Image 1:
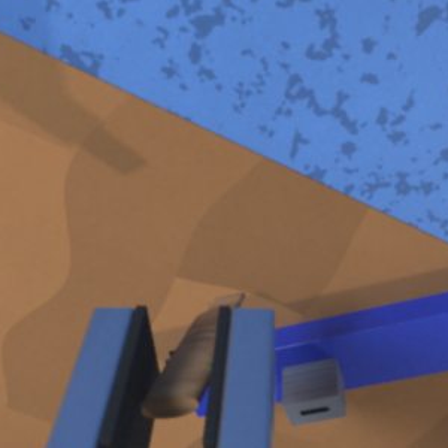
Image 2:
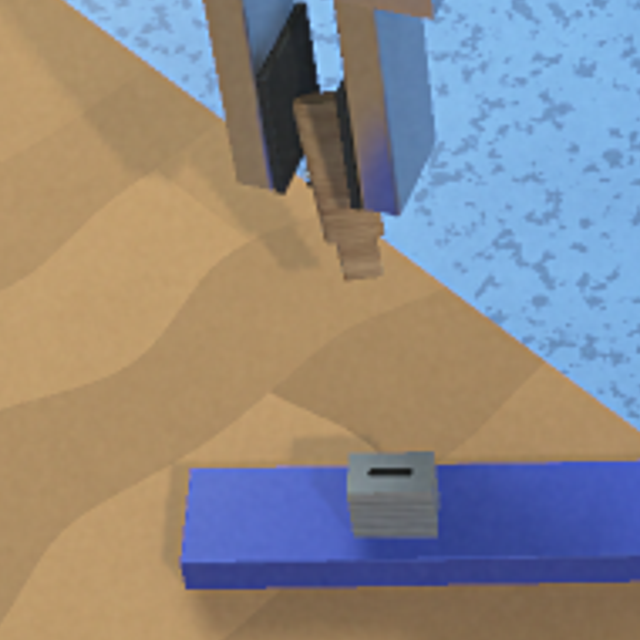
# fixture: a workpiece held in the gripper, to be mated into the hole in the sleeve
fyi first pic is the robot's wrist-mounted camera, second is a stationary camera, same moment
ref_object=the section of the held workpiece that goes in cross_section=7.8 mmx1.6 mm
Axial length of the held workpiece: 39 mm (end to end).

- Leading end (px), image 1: (230, 297)
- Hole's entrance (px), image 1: (314, 411)
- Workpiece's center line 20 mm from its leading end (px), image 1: (202, 346)
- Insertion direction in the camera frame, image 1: [0.02, -0.67, 0.74]
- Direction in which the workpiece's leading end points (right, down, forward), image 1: [0.21, -0.48, 0.85]
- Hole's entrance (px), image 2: (390, 472)
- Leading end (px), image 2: (364, 276)
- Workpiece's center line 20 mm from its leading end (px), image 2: (343, 186)
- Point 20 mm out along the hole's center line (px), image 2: (380, 401)
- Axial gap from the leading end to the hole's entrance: 1.9 mm
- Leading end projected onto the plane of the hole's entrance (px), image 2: (365, 283)
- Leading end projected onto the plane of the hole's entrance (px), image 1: (230, 292)
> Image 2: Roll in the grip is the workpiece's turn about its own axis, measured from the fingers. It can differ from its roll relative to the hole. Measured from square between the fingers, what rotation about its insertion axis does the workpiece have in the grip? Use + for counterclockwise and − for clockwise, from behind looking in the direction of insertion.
19°
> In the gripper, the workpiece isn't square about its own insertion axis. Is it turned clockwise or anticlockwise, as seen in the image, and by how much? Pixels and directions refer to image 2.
anticlockwise, 19°
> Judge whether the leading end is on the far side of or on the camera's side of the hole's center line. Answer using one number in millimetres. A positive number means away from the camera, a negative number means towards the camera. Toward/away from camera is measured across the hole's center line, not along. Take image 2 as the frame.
47.1
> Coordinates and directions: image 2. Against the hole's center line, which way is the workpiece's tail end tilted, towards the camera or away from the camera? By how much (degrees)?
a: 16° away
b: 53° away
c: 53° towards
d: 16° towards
a
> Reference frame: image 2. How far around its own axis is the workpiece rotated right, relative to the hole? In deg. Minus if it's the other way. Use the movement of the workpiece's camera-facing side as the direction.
3
